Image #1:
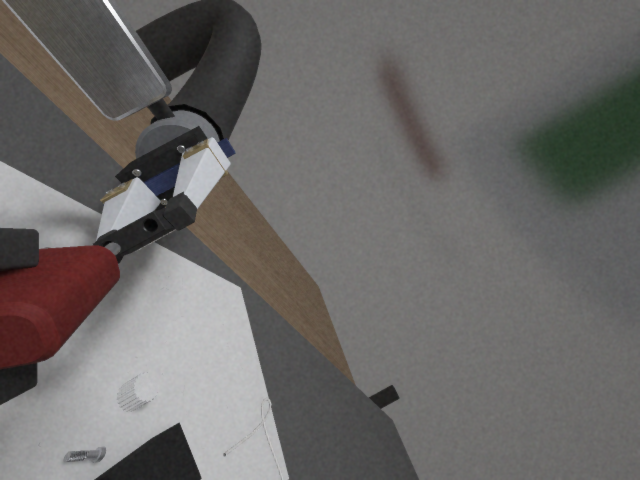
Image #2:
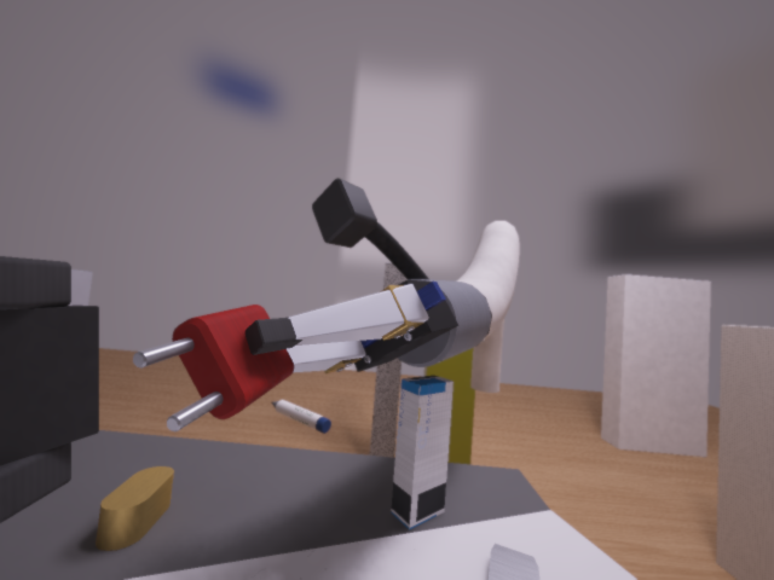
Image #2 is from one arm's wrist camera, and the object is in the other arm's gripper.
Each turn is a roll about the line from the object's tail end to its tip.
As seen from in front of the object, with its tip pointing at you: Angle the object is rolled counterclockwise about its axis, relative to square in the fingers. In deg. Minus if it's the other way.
-5
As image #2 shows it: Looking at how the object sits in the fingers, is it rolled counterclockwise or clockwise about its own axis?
clockwise
